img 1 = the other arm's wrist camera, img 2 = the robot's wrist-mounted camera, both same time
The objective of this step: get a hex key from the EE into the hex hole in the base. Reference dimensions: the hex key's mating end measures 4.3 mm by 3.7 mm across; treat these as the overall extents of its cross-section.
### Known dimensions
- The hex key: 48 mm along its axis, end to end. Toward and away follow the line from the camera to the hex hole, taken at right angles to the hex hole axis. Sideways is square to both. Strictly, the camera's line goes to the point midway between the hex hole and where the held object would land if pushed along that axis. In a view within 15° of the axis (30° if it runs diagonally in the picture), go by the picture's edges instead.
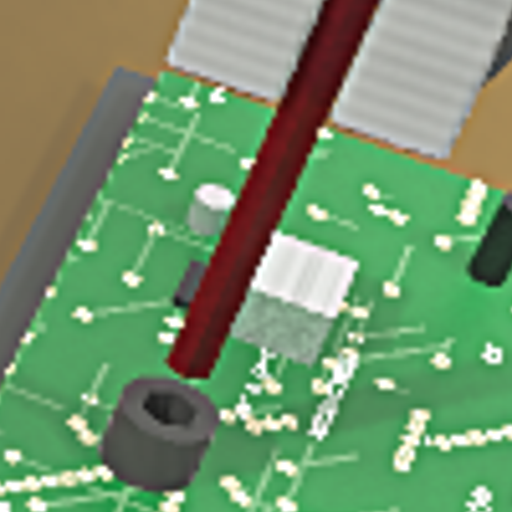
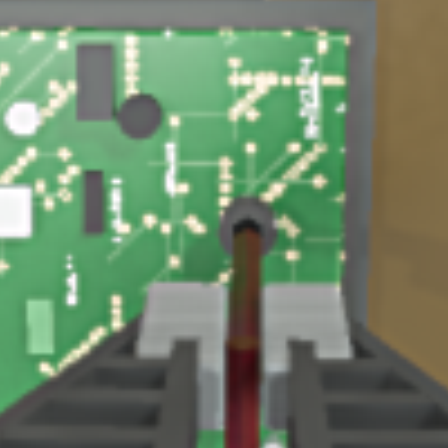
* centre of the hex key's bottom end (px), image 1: [188, 366]
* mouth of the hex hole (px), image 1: [169, 408]
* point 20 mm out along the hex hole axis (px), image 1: [248, 233]
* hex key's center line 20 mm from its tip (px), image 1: [268, 187]
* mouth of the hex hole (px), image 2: [247, 233]
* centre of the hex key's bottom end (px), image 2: [247, 243]
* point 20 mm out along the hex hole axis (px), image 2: [246, 275]
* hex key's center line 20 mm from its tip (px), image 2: [245, 287]
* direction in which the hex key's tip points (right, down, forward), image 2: [0.02, -0.23, 0.97]
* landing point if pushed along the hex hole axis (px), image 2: [247, 234]
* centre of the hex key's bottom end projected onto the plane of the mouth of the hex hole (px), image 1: [170, 408]
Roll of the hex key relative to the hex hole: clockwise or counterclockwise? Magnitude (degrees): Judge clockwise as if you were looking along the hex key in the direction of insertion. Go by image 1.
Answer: Unclear from this view: probably between 30° clockwise and 5° counterclockwise. A closer look or another angle would help.
